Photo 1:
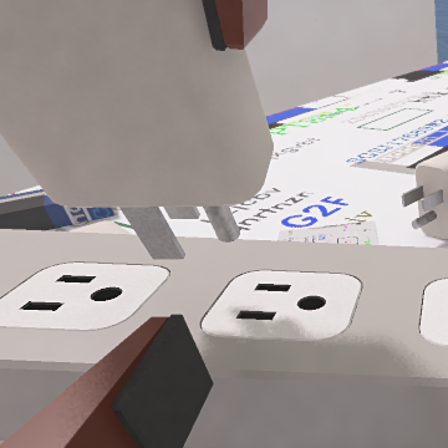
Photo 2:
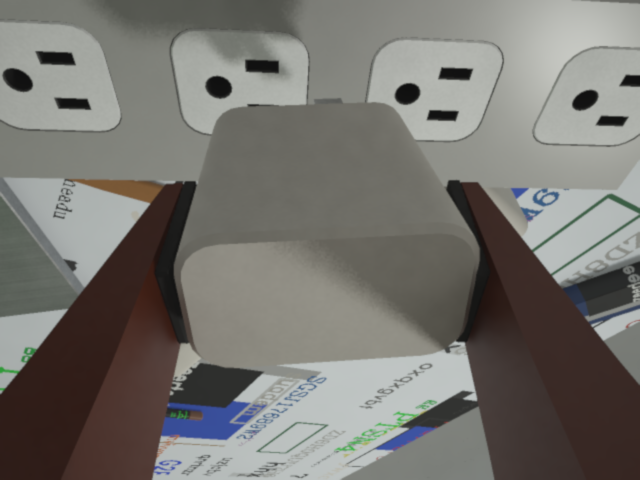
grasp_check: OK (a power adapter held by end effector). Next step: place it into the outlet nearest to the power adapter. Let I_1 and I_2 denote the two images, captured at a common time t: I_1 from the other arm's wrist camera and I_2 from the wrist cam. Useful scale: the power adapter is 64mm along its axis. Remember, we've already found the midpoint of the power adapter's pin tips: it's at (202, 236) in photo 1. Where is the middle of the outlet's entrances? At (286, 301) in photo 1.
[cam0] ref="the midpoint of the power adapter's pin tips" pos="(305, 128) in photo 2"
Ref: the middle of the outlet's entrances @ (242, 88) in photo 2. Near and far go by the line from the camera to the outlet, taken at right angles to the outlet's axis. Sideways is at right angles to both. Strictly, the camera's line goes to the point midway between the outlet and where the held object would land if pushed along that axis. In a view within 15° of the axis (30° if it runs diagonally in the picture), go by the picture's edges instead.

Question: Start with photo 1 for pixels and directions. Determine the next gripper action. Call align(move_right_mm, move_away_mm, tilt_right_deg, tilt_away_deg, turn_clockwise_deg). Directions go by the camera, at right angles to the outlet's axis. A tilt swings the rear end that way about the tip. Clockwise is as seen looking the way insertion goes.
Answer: align(14.3, -6.5, 8, 16, 3)
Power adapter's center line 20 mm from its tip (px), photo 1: (158, 151)
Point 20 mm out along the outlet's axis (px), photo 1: (270, 219)
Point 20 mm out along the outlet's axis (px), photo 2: (237, 139)
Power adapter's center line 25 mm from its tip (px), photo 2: (312, 174)
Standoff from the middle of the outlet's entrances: 15 mm
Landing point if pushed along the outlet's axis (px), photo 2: (304, 90)
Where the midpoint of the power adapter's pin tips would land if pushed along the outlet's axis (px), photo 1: (220, 298)
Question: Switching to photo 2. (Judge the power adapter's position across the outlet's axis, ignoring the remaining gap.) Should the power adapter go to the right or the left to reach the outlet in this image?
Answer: The left
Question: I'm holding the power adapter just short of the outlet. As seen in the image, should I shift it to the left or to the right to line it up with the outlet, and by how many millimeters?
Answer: To the left, 16 mm
